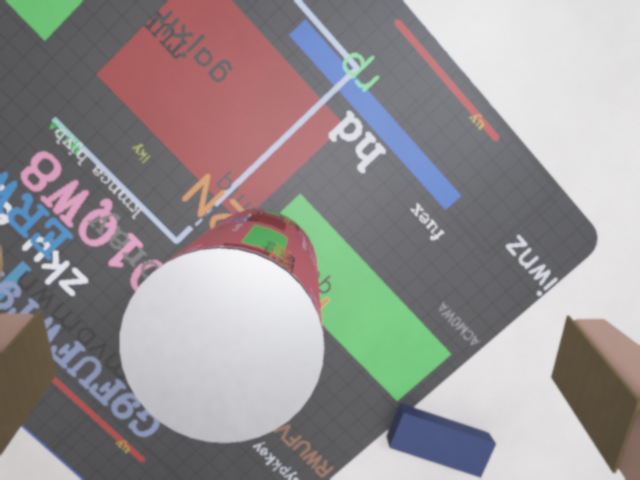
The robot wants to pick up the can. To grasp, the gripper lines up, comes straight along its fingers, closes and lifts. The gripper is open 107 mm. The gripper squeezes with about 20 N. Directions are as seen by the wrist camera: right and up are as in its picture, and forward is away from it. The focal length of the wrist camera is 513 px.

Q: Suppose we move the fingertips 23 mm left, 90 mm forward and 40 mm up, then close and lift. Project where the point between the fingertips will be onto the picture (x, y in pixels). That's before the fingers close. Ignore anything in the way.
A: [253, 192]

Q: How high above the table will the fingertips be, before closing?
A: 82 mm

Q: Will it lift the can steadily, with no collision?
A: No

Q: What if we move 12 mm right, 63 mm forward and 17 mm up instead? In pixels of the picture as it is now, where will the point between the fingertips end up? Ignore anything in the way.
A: [347, 255]
